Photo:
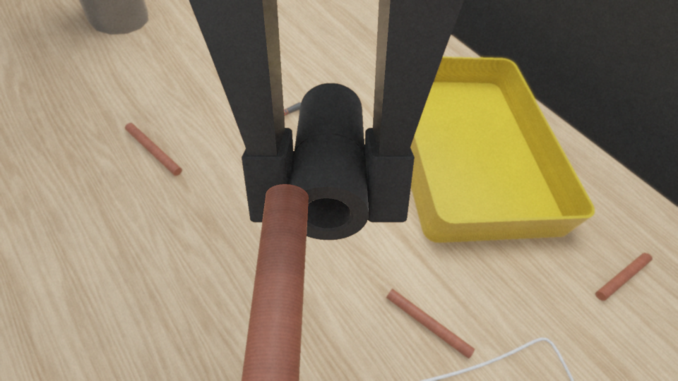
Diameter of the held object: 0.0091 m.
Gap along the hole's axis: 1 mm
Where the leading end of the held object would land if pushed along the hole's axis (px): (287, 192)
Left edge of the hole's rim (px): (303, 213)
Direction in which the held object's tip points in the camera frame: [0.00, -0.81, 0.59]
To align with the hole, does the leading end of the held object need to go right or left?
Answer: Right
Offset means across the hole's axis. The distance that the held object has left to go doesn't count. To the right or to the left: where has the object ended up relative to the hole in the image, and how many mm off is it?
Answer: To the left, 9 mm
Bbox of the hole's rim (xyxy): [303, 200, 350, 230]
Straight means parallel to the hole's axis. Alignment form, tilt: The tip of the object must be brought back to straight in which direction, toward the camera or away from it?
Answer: The tip must be brought back 8° away from the camera.
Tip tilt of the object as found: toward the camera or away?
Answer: As found, the tip is tilted 8° toward the camera.
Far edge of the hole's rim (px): (325, 229)
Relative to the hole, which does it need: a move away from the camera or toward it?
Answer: away
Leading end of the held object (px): (287, 196)
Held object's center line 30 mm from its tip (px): (273, 344)
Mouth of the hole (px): (327, 215)
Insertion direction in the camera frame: [0.02, -0.72, 0.69]
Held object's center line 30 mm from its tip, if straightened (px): (267, 336)
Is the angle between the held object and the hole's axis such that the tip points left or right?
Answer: Left
